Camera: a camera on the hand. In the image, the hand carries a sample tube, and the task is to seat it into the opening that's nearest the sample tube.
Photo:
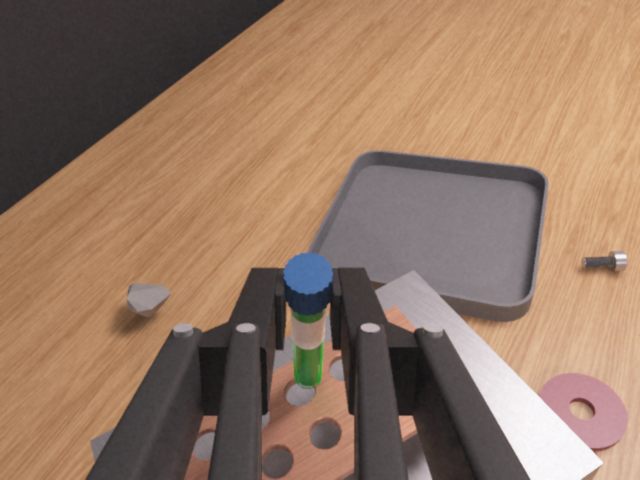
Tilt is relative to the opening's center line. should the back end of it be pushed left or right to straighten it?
left

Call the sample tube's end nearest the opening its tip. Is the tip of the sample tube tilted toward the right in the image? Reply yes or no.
no

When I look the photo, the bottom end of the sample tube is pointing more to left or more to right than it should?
left

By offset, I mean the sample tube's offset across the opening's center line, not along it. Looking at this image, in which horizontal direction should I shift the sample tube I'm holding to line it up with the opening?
To the left.

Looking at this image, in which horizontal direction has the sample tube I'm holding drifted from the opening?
To the right.

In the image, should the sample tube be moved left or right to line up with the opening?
Left

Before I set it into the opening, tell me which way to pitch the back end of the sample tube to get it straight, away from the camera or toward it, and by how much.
Away from the camera by 11°

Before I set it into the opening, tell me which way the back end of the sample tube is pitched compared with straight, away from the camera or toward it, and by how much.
Toward the camera by 11°

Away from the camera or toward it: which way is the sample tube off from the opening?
away

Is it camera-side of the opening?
No.
